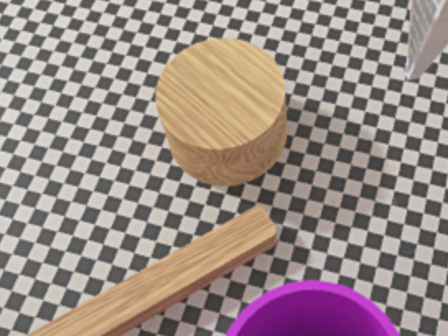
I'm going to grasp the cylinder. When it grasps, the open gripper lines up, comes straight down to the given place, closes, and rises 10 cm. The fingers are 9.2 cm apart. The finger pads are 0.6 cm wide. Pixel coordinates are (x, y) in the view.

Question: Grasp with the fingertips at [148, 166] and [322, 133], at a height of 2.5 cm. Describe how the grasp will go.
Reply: It slips out as the fingers close.
